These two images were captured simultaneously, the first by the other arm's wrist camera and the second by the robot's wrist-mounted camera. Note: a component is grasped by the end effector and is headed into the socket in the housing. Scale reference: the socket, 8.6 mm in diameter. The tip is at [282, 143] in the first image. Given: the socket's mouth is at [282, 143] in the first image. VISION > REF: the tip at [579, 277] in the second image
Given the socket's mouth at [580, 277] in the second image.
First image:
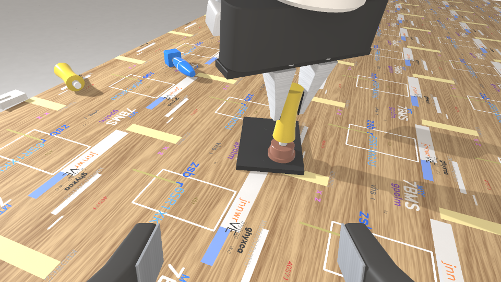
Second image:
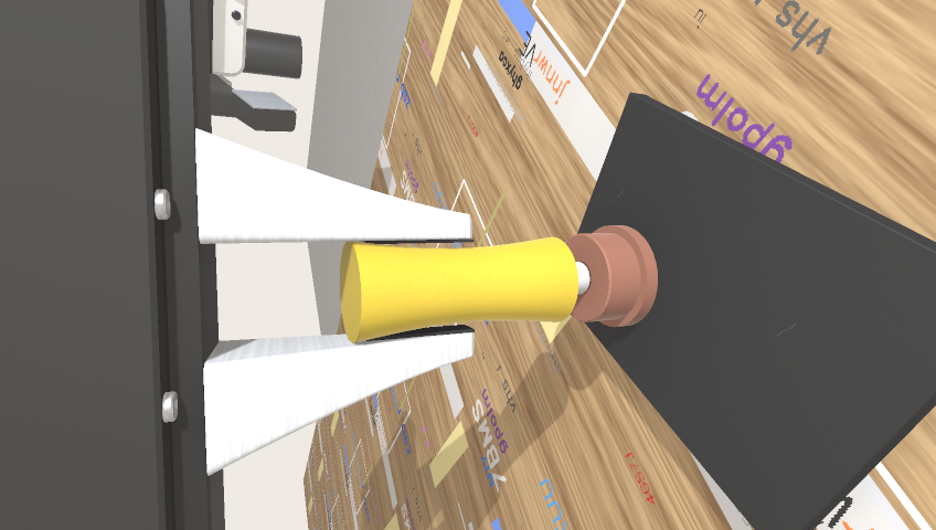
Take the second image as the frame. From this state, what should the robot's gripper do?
It's lined up and straight, so guide it straight in.
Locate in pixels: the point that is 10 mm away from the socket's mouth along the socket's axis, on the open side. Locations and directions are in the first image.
[284, 135]
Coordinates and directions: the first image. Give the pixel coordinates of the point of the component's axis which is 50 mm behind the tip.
[289, 96]
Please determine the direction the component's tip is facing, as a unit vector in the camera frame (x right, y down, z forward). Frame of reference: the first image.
[-0.06, 0.80, 0.59]
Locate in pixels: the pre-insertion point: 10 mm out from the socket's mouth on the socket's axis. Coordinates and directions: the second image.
[547, 279]
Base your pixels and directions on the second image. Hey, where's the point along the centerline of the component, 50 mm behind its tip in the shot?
[387, 289]
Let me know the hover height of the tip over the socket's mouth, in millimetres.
0 mm
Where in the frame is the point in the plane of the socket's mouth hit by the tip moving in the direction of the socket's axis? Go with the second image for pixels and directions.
[580, 277]
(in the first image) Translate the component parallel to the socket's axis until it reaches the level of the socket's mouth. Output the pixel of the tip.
[282, 143]
